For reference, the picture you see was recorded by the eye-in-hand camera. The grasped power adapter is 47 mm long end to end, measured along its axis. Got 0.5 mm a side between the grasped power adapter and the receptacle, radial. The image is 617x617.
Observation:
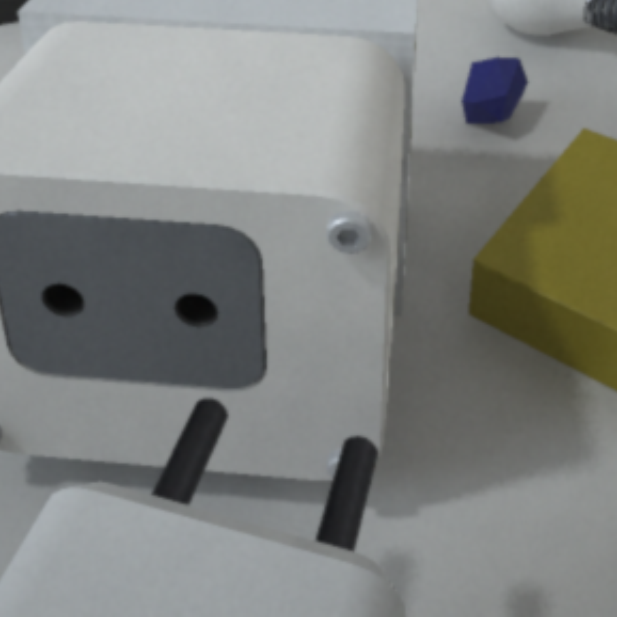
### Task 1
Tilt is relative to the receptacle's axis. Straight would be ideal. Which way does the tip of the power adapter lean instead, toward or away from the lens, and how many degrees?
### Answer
Toward the lens, 3°
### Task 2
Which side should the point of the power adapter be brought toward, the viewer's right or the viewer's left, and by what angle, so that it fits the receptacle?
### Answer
The viewer's left, 8°
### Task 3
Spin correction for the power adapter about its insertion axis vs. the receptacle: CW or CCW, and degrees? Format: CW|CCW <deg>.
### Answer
CCW 2
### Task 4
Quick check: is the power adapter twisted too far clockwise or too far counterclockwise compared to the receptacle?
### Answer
clockwise
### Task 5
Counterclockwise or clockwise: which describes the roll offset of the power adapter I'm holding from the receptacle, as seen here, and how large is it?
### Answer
Clockwise, 2°.
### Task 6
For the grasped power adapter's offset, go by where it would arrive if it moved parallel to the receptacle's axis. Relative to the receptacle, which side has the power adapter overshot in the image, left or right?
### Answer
Right
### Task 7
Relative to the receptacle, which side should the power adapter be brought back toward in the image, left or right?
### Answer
Left
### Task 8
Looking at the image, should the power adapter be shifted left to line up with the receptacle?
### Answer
Yes
